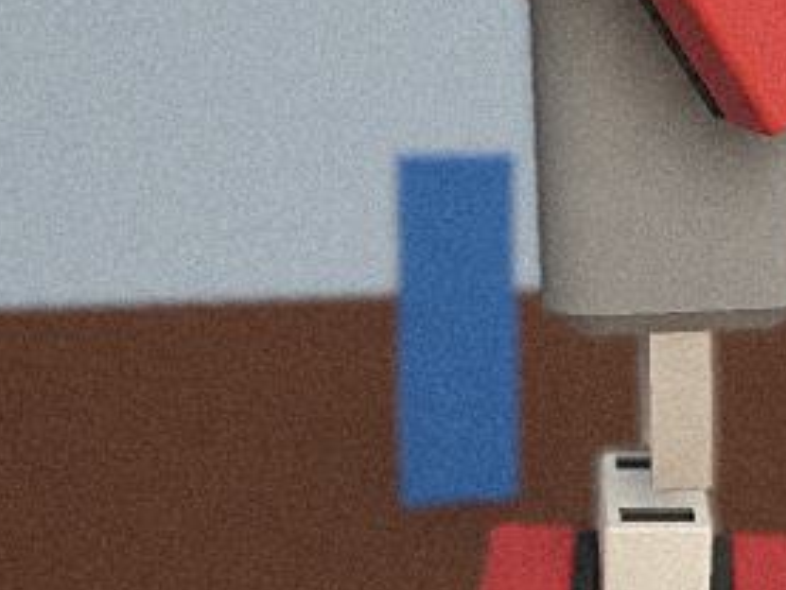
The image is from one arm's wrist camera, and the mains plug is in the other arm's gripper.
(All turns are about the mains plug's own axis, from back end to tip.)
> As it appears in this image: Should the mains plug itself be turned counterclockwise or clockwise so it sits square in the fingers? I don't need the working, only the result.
counterclockwise
